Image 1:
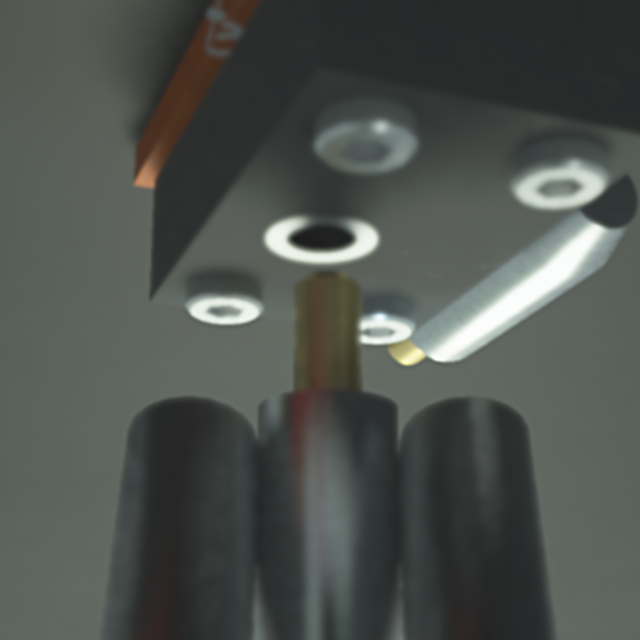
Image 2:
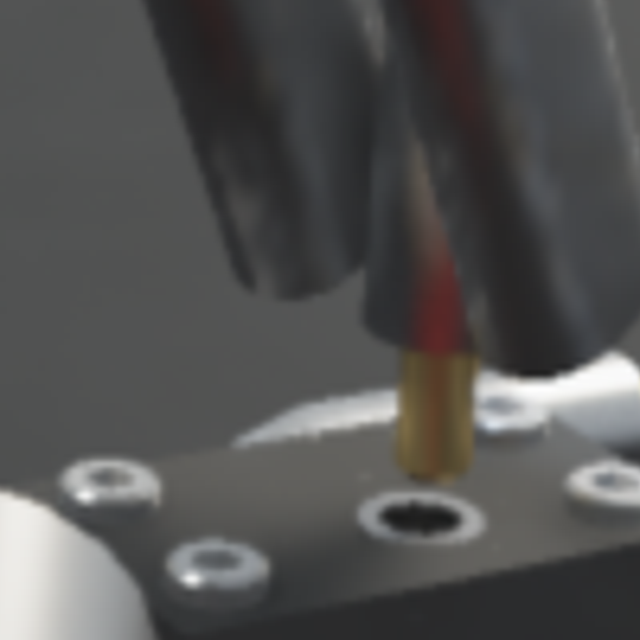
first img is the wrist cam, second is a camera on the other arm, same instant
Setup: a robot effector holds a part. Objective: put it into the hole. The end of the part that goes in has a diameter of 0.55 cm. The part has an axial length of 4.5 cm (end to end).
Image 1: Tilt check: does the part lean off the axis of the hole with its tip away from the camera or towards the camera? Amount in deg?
0.7 deg towards
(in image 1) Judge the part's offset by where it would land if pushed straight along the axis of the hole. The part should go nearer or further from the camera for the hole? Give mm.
Nearer, 1.6 mm.
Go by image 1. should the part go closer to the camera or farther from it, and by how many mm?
closer to the camera, 1.6 mm
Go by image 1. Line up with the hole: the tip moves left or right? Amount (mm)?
0.5 mm left
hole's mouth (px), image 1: [321, 239]
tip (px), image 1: [327, 279]
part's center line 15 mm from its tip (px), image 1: [328, 457]
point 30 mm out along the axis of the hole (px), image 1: [321, 609]
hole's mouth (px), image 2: [420, 518]
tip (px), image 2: [431, 473]
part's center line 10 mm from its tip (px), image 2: [441, 339]
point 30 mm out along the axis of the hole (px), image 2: [448, 109]
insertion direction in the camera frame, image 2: [-0.07, 0.90, 0.43]
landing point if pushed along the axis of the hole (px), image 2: [429, 510]
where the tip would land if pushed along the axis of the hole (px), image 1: [327, 247]
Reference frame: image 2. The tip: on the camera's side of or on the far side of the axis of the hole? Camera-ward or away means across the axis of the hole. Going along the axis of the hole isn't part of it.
far side
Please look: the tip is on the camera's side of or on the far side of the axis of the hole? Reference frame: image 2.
far side
